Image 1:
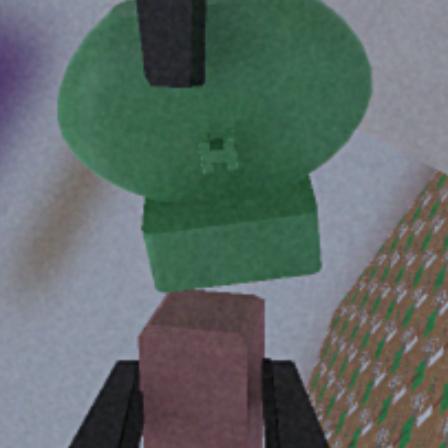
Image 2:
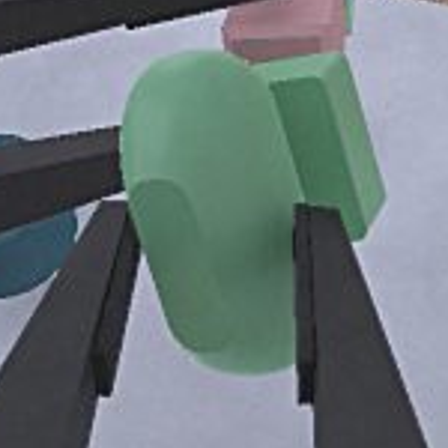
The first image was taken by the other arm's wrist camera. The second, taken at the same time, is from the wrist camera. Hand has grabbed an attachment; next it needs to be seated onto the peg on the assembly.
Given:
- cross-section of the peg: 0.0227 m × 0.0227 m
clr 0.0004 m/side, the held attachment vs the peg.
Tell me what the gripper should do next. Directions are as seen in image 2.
Tilt the attachment's tail end 15 degrees to the right, pivoting on its leading end. Roll it 13 degrees clockwise, as seen from its tail end. Shift the attachment 4.9 mm to the left and 4.6 mm nearer to the camera. Then guide it straight on.
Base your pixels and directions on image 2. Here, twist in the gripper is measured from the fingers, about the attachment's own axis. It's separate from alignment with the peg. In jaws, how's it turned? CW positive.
-19°
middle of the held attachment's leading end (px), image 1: (234, 237)
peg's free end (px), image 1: (204, 309)
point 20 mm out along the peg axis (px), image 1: (203, 220)
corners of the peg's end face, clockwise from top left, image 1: (173, 287), (255, 294), (239, 333), (149, 324)
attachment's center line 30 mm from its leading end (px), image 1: (214, 106)
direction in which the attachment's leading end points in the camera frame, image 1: [0.15, 0.82, 0.55]
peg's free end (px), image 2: (278, 79)
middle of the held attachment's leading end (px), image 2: (291, 138)
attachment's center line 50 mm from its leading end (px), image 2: (181, 266)
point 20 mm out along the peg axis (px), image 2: (268, 123)
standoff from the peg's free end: 15.4 mm
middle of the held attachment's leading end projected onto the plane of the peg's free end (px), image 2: (297, 103)
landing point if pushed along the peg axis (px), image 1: (234, 304)
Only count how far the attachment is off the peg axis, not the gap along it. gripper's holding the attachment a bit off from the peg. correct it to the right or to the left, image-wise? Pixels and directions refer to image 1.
to the left
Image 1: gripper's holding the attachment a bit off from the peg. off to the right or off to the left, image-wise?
to the right
